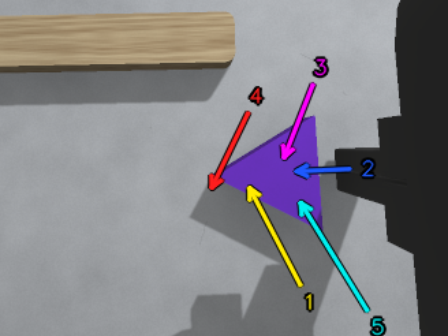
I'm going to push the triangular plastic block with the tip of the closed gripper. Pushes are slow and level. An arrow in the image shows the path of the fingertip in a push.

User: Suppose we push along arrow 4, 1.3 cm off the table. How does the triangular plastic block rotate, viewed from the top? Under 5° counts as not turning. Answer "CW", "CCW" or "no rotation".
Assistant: CCW
